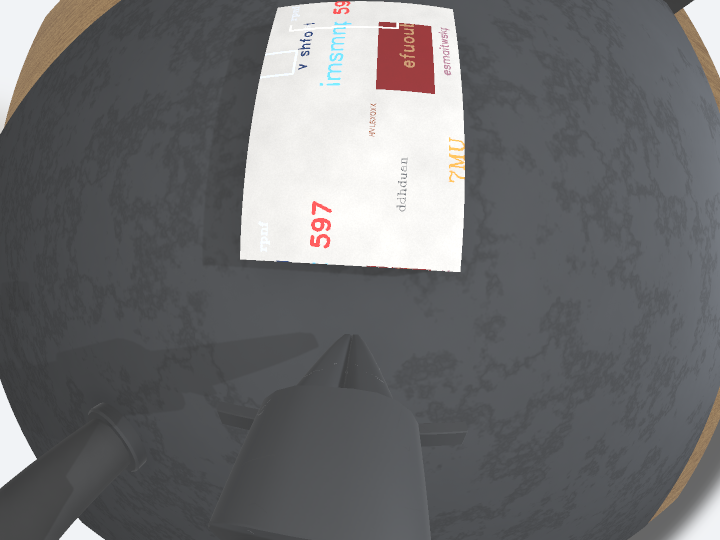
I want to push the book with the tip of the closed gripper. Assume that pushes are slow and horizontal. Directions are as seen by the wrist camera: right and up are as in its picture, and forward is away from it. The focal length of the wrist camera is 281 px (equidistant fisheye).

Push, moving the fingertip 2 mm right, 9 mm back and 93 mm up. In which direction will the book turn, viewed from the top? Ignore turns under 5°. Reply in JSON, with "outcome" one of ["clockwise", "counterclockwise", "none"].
{"outcome": "none"}
